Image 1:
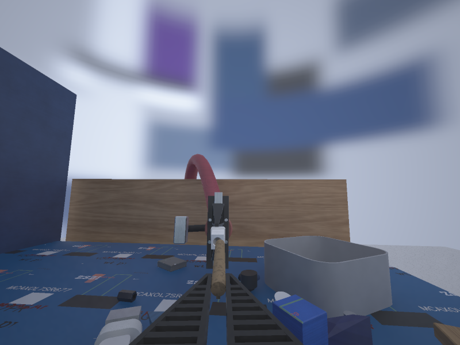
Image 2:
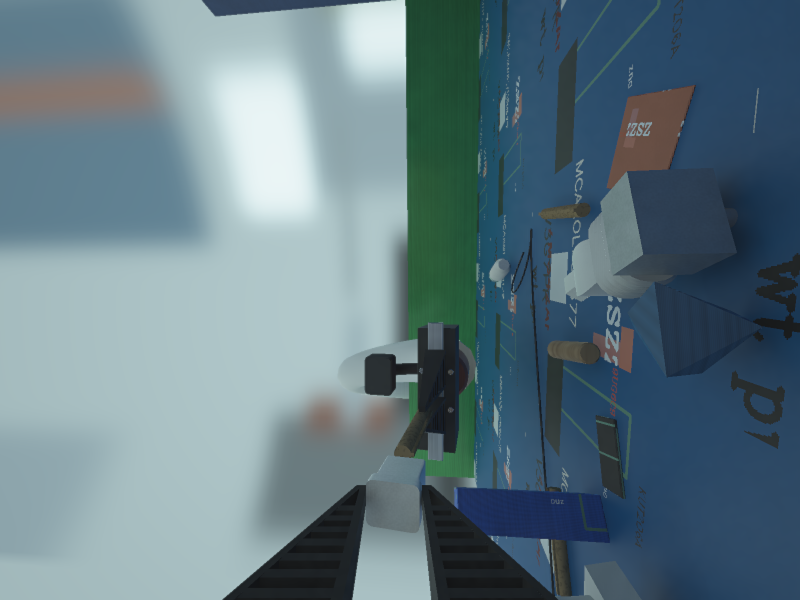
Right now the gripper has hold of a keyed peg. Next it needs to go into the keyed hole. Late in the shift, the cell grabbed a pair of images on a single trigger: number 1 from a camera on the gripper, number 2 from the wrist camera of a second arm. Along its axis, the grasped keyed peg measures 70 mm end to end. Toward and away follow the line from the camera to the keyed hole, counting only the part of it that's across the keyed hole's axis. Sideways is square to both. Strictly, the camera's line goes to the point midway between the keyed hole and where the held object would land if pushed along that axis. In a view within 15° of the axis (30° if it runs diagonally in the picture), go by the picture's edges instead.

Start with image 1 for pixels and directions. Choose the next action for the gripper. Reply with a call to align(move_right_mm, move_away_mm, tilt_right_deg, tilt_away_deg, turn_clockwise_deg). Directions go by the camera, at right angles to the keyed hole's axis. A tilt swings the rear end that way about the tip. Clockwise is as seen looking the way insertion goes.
align(-2.8, 7.3, 0, 0, 0)
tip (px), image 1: x=220, y=244
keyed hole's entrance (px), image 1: x=217, y=242
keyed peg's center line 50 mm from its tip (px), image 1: x=219, y=271
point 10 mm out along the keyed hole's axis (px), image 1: x=217, y=245
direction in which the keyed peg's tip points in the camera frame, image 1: [-0.03, -0.02, 1.00]
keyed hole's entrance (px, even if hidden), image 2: x=406, y=473
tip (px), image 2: x=402, y=454
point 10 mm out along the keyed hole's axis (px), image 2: x=410, y=462
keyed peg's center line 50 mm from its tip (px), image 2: x=419, y=421
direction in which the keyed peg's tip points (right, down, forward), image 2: [-0.23, 0.00, -0.97]
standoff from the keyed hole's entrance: 24 mm
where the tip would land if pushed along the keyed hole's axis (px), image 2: x=390, y=478
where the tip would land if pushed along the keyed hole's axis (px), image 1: x=220, y=235
